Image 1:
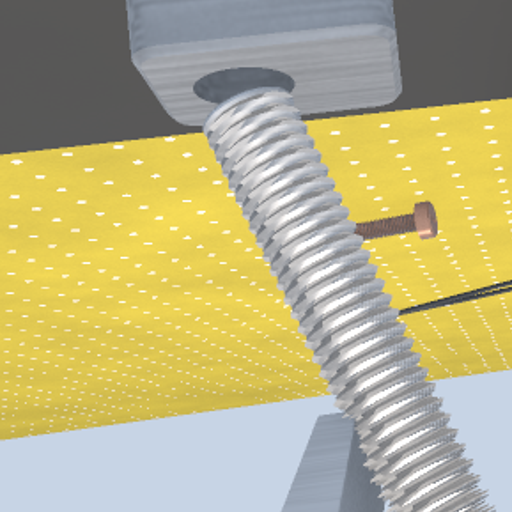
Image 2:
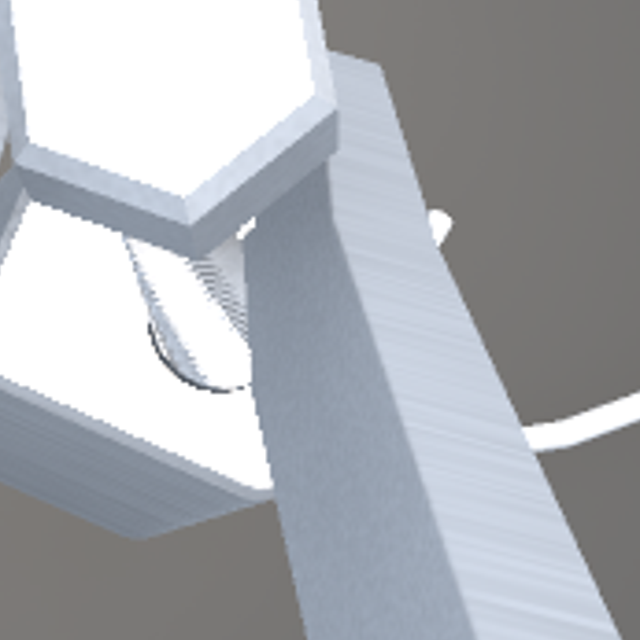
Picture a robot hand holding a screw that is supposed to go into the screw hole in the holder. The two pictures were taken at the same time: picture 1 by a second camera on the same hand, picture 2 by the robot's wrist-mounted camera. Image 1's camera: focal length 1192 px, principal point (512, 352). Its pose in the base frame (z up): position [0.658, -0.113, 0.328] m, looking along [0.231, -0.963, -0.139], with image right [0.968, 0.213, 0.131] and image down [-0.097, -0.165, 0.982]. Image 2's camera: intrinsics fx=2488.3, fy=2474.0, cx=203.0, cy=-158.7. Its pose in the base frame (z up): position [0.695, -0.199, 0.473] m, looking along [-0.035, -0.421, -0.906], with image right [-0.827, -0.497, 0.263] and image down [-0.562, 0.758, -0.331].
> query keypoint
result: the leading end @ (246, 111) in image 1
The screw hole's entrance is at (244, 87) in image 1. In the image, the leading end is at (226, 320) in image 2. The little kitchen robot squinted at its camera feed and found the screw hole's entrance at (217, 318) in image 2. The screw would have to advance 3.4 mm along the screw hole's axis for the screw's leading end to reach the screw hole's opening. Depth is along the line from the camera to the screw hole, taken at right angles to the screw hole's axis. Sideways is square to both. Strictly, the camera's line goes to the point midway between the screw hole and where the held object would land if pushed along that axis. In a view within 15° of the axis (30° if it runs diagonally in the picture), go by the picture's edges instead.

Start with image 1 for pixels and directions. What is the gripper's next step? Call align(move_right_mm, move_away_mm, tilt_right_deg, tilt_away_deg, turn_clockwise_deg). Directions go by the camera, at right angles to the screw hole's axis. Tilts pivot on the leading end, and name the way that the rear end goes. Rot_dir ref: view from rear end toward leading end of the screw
align(0.1, 0.7, -19, 6, 0)
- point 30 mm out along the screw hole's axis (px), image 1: (269, 324)
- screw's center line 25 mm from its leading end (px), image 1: (332, 288)
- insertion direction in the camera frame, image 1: [-0.13, -0.98, 0.14]
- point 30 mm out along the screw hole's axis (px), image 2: (328, 254)
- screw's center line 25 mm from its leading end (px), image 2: (207, 241)
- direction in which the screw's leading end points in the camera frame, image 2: [0.06, 0.41, 0.91]
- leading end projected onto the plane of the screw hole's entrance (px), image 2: (215, 326)
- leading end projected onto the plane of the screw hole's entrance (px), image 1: (243, 85)
